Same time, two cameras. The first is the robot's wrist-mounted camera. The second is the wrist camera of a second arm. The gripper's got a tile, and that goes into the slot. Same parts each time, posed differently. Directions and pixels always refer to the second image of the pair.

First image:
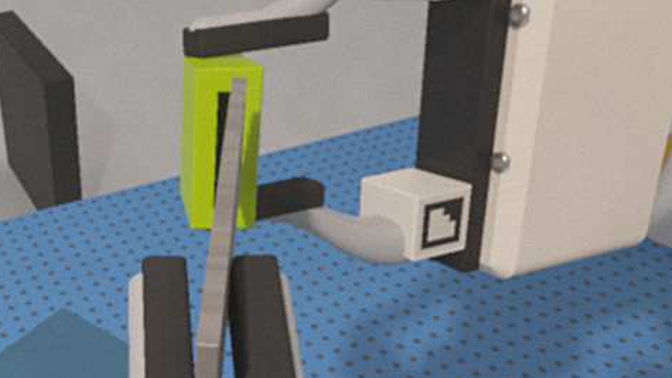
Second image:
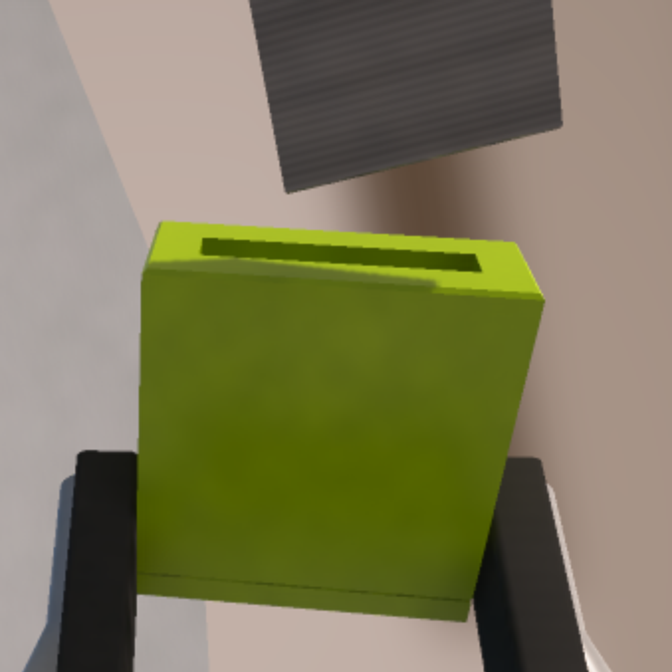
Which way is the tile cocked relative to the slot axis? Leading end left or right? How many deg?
Right, 17 degrees
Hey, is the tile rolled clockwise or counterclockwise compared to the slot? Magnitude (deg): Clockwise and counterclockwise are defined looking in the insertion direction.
Counterclockwise, 1 degree
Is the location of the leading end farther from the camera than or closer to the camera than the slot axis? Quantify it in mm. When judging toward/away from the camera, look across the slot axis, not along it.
Closer, 0.1 mm
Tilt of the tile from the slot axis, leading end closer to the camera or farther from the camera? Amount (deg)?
Closer, 8 degrees
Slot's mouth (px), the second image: (338, 254)
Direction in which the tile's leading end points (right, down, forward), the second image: [0.24, 0.89, 0.38]
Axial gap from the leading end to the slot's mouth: 8.1 mm

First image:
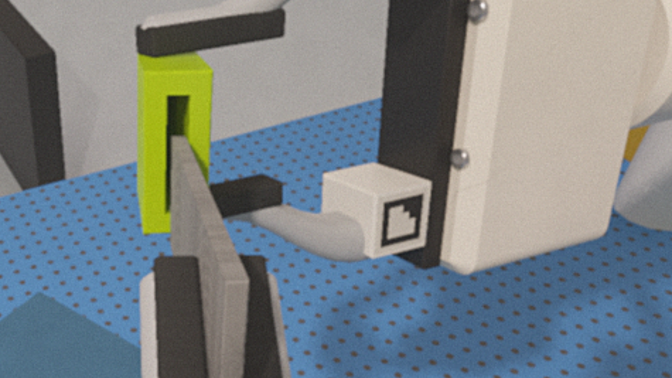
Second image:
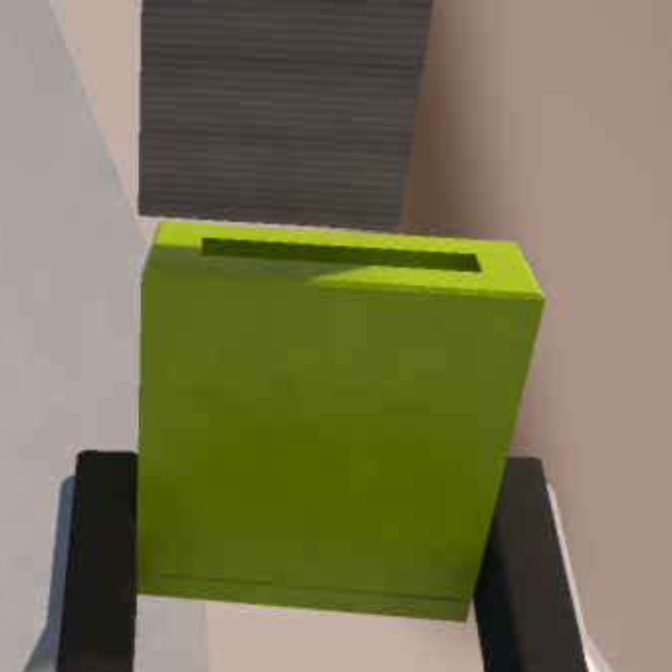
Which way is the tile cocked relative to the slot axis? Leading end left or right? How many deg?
0 degrees
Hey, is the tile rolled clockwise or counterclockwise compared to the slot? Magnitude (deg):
0 degrees
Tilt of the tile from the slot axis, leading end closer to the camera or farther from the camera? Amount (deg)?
0 degrees
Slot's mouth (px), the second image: (338, 254)
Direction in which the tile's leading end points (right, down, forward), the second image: [-0.03, 0.82, 0.57]
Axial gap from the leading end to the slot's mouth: 2.6 mm
